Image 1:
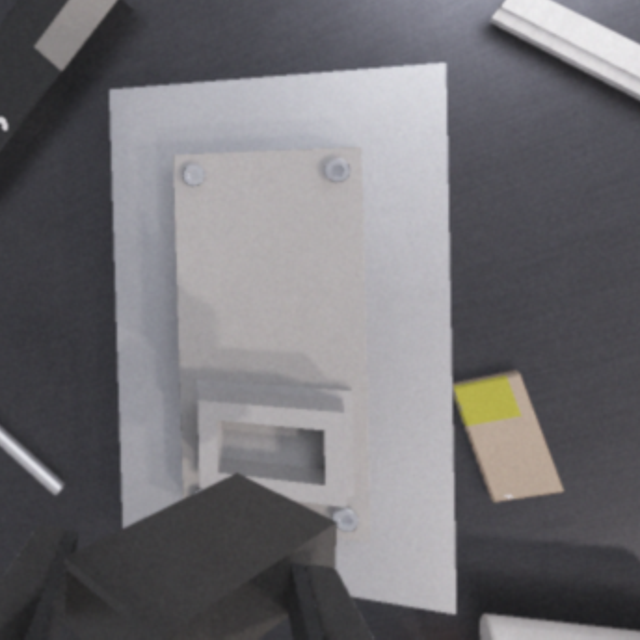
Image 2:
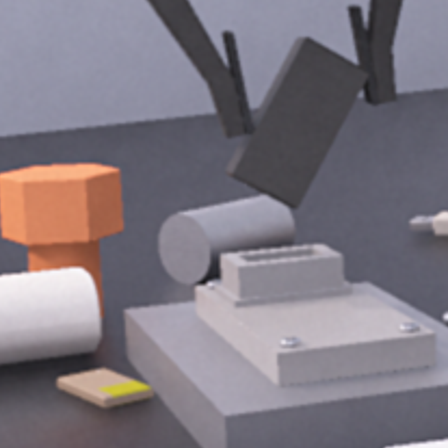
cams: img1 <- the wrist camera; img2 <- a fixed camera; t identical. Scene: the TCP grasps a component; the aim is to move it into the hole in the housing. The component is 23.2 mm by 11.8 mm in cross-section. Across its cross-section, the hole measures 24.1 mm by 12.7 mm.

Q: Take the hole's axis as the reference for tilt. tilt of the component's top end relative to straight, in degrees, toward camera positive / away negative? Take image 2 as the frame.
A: -10°

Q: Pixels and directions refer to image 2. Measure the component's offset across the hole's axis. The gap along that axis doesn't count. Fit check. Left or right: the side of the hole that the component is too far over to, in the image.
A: Left

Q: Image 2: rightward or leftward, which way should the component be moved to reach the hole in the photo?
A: rightward

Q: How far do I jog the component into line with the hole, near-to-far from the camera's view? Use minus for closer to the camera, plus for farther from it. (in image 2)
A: -4.9 mm

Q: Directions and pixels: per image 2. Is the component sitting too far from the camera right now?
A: Yes

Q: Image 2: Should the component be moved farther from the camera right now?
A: No

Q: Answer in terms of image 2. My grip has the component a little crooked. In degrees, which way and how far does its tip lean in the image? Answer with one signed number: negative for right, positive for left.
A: 30°

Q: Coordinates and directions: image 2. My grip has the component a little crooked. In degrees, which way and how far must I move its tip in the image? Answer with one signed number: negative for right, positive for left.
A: -30°
